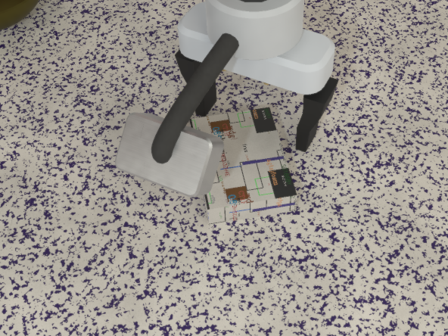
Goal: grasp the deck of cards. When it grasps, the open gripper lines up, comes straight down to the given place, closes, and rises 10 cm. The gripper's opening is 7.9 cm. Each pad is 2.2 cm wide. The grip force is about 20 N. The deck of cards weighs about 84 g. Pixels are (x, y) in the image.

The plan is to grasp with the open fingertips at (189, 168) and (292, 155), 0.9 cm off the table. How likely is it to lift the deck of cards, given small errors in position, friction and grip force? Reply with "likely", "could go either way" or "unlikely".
likely
